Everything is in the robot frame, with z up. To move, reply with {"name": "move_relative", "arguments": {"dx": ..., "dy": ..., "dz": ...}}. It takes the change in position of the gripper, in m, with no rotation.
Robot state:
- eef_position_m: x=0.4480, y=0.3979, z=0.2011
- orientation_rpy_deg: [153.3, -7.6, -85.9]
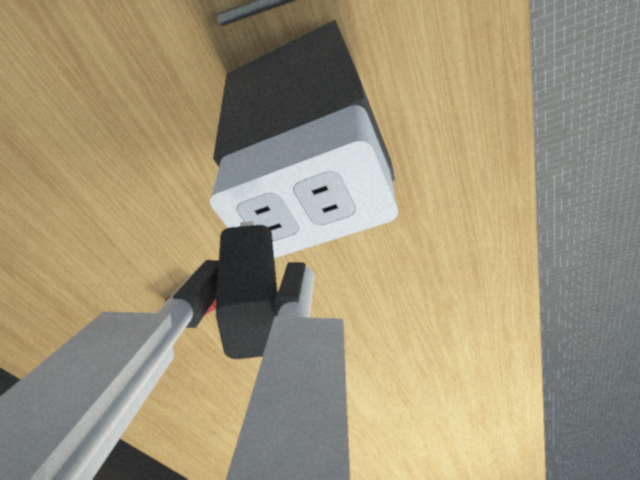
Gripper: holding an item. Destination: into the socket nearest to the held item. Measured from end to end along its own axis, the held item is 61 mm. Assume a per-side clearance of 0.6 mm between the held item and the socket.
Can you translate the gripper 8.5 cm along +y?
{"name": "move_relative", "arguments": {"dx": 0.0000, "dy": 0.0850, "dz": 0.0000}}
